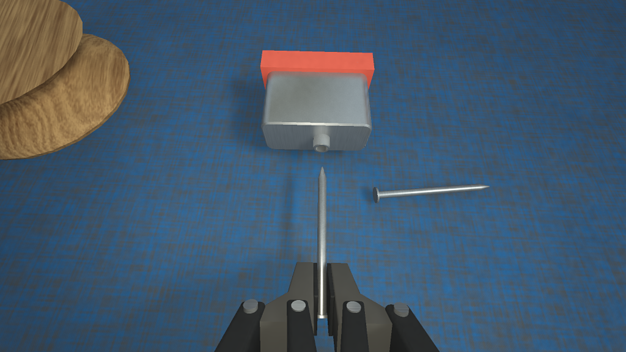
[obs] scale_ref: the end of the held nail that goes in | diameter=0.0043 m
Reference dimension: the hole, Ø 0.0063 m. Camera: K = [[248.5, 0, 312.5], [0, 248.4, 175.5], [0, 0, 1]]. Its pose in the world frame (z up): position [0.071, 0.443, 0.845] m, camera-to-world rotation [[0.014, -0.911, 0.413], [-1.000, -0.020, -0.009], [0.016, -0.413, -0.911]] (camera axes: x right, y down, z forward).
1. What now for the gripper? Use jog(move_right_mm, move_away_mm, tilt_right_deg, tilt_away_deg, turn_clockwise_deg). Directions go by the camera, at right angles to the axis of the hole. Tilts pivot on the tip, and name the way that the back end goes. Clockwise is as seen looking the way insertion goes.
jog(-0.3, -0.2, 0, 0, 0)
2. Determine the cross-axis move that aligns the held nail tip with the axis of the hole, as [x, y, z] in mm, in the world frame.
[0.0, 0.3, 0.1]
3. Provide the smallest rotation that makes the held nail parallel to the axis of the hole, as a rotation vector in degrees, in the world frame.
[0, 0, 0]
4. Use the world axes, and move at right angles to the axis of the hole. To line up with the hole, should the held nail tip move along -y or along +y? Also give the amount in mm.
+y, 0.3 mm
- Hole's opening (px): (321, 148)
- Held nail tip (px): (322, 166)
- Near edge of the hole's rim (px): (321, 145)
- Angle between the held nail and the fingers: 54 degrees
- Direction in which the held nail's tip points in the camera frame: [0.02, -0.91, 0.41]
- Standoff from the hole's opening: 11.0 mm
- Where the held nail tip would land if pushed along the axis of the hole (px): (322, 148)
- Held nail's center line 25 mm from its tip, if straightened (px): (322, 213)
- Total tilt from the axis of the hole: 0 degrees
